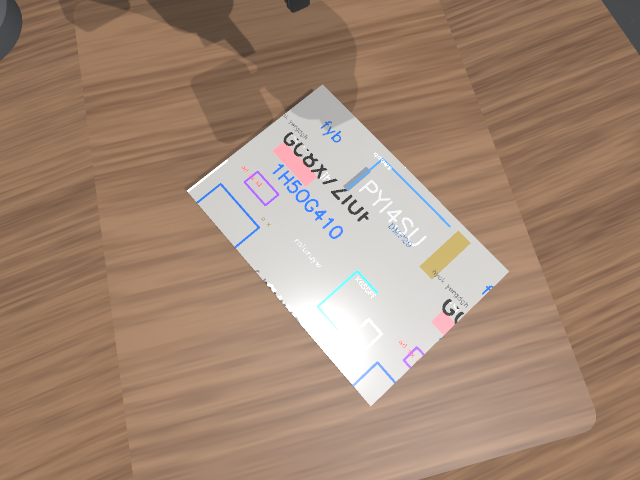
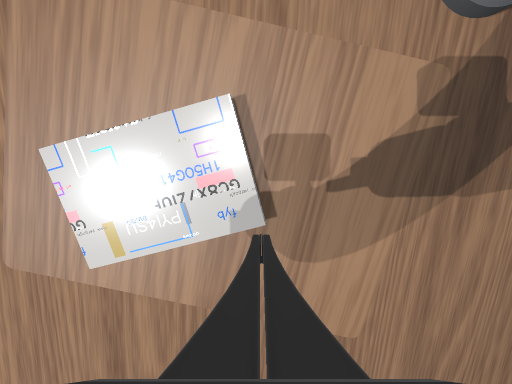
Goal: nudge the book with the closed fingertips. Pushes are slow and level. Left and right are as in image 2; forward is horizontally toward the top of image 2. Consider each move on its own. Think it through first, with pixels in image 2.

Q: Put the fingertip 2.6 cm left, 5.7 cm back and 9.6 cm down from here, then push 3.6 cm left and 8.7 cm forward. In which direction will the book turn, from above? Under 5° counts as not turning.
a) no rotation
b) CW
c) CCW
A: Center of mass: (158, 186)
Path: (236, 256) to (199, 176)
Looking along the push, its line passes 4.4 cm right of the center of mass.
Pushing on the right turns it counterclockwise.
Answer: c

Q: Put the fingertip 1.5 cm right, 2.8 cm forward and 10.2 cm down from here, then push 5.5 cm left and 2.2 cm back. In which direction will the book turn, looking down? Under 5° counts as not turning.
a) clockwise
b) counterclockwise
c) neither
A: Center of mass: (158, 186)
Path: (275, 177) to (223, 198)
Looking along the push, its line passes 3.6 cm left of the center of mass.
Pushing on the left turns it clockwise.
Answer: a

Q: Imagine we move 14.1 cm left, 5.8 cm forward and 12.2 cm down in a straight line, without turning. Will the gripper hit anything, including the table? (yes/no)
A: Path of the gripper's tip: (261, 242) to (132, 148)
Height above the table: 11.0 cm to -1.1 cm
After 14.3 cm, a finger hits the book at (155, 170).
Answer: yes

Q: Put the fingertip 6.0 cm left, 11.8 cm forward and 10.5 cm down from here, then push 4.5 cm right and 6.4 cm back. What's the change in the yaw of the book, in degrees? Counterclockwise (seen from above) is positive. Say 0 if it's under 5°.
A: Center of mass: (158, 186)
Path: (199, 85) to (246, 151)
Looking along the push, its line passes 9.5 cm left of the center of mass.
Pushing on the left turns it clockwise.
Answer: -25

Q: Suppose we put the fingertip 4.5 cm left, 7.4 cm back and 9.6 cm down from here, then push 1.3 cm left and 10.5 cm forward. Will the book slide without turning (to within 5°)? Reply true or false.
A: Center of mass: (158, 186)
Path: (219, 271) to (203, 175)
Looking along the push, its line passes 4.9 cm right of the center of mass.
Pushing on the right turns it counterclockwise.
Answer: false

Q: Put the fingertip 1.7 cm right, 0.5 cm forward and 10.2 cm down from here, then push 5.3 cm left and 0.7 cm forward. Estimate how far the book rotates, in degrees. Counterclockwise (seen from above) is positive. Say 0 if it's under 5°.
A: Center of mass: (158, 186)
Path: (277, 199) to (227, 193)
Looking along the push, its line passes 0.1 cm right of the center of mass.
That leaves almost no lever to turn it.
Answer: 0

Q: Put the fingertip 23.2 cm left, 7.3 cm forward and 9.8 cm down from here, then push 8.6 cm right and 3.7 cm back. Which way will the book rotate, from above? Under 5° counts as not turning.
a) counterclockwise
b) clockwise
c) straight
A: Center of mass: (158, 186)
Path: (27, 132) to (117, 169)
The line of the push goes through the center of mass.
The fingertip meets that side 52° from head-on, so it slides along it, and the force ends up right of the center of mass.
That turns it counterclockwise.
Answer: a

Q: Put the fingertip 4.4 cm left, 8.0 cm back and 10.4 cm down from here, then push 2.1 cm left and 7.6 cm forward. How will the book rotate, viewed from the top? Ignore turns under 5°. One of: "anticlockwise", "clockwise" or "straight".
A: Center of mass: (158, 186)
Path: (221, 272) to (200, 206)
Looking along the push, its line passes 3.4 cm right of the center of mass.
Pushing on the right turns it counterclockwise.
Answer: anticlockwise
